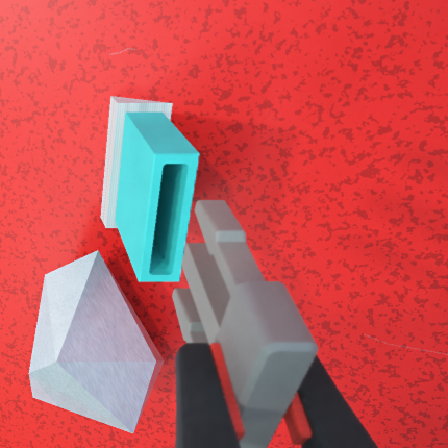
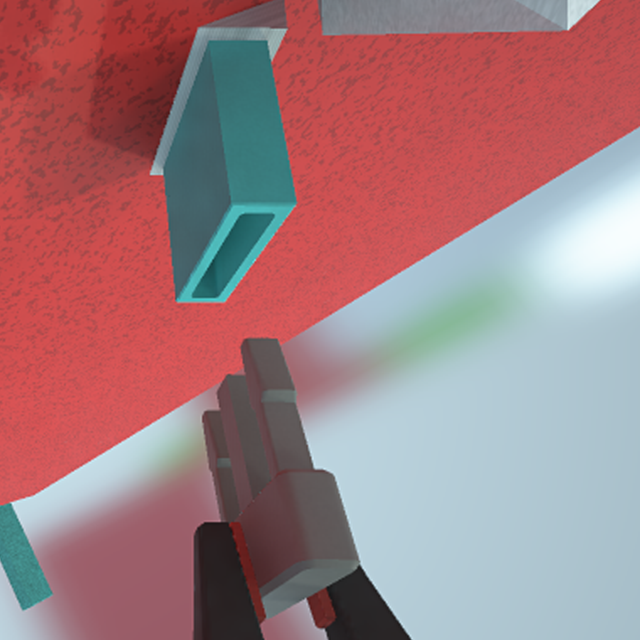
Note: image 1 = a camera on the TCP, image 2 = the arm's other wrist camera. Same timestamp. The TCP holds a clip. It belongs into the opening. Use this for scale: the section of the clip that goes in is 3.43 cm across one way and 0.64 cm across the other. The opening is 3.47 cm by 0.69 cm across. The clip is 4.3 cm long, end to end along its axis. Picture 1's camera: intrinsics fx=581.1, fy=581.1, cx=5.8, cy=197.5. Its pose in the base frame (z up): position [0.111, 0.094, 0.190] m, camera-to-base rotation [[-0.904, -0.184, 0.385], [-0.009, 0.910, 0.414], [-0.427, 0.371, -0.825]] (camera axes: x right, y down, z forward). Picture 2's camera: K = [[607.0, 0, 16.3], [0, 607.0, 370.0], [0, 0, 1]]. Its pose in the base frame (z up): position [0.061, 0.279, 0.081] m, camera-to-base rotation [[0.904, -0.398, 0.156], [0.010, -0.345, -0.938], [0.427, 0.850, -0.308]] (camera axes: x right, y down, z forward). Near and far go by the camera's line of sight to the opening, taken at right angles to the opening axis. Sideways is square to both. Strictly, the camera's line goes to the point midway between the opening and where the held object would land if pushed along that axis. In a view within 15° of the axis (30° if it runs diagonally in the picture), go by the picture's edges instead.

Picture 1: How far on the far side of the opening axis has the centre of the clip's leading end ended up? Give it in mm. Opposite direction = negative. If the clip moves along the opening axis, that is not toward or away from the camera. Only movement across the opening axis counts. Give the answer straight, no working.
-4.3
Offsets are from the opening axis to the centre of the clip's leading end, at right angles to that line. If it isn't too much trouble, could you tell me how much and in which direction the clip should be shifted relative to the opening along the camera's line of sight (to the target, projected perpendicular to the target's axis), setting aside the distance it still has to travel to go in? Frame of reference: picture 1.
4.3 mm away from the camera
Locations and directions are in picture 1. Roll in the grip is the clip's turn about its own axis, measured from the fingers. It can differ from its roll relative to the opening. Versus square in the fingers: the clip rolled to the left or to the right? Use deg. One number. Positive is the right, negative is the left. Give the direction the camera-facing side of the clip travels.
0.0
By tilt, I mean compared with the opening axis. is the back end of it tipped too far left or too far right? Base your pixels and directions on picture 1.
left
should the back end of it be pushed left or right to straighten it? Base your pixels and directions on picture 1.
right
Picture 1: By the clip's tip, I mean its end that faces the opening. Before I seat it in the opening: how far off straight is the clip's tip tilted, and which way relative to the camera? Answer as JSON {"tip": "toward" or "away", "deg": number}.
{"tip": "toward", "deg": 10.8}
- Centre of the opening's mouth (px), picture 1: (167, 221)
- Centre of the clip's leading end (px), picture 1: (197, 252)
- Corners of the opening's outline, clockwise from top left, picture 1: (163, 163), (188, 163), (172, 275), (148, 274)
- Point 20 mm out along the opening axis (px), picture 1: (188, 258)
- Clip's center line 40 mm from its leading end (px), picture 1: (256, 402)
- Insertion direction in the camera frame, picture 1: [-0.01, -0.41, 0.91]
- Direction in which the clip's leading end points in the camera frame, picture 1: [-0.01, -0.61, 0.80]
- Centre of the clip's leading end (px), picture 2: (236, 382)
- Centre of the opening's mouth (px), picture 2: (227, 261)
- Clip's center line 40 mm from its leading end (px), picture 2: (280, 580)
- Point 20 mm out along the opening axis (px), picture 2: (239, 347)
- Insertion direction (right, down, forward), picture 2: [0.00, -0.94, 0.35]
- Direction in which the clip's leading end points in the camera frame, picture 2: [0.01, -0.84, 0.54]
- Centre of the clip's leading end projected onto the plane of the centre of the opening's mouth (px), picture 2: (222, 272)
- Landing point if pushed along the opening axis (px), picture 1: (168, 205)
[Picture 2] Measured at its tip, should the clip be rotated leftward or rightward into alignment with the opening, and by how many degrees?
Rightward, 4.5°
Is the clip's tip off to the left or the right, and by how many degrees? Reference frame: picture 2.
The left, 4.5°
